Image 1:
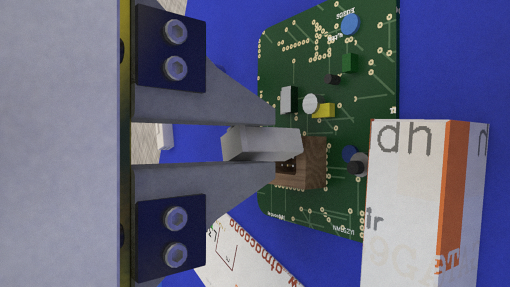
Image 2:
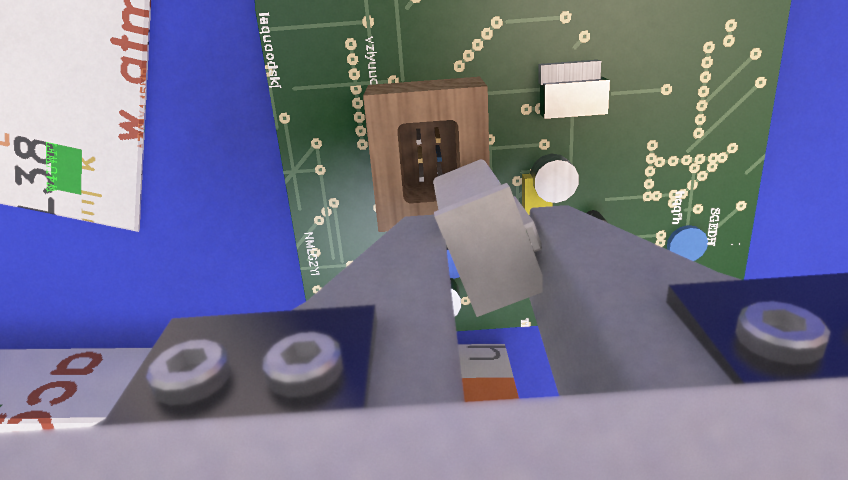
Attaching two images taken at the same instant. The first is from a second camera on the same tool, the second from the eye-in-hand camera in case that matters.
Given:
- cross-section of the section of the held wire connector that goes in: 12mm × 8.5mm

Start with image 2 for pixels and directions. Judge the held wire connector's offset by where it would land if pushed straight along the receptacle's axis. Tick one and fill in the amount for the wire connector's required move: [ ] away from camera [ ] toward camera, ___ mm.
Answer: Toward camera, 7.1 mm
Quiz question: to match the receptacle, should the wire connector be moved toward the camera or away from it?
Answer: Toward it
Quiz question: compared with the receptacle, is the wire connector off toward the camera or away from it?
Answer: Away from it
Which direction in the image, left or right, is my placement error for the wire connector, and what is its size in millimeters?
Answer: Right, 5.0 mm
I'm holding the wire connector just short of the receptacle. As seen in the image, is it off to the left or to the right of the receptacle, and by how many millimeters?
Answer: To the right, 5.0 mm
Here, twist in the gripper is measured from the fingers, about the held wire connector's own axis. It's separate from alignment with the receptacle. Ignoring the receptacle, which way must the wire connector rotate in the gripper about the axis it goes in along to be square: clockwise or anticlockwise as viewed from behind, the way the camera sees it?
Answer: clockwise
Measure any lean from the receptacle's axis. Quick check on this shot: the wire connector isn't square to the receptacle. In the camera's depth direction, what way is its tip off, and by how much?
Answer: Away from the camera, 5.3°
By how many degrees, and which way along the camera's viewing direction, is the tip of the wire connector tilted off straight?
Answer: 5.3° away from the camera
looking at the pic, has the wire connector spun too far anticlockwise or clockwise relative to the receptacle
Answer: anticlockwise
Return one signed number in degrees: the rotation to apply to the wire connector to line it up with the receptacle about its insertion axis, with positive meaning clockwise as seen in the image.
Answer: 18.1
